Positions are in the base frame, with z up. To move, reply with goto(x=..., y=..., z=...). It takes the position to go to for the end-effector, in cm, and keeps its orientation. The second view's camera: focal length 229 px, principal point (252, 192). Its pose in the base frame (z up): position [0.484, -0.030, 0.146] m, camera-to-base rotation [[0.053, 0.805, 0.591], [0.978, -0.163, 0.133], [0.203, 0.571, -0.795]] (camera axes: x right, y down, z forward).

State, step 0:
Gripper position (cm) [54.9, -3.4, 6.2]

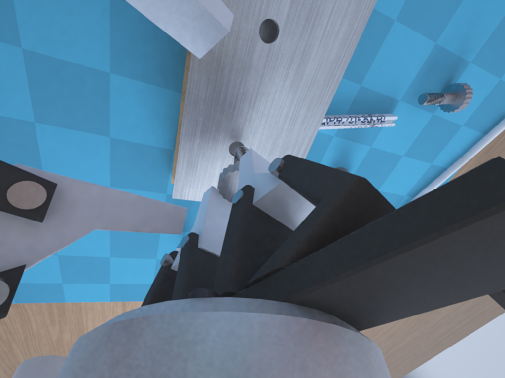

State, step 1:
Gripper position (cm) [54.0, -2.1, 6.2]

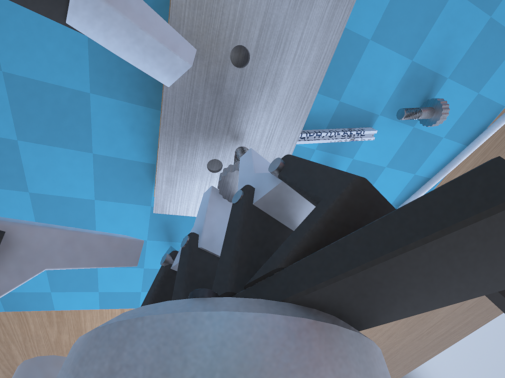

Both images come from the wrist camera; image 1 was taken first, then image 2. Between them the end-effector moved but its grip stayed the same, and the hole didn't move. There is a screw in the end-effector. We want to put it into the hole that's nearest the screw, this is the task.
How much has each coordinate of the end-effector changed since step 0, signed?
[-0.9, 1.3, 0.0]
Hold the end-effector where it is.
goto(x=54.0, y=-2.1, z=6.2)
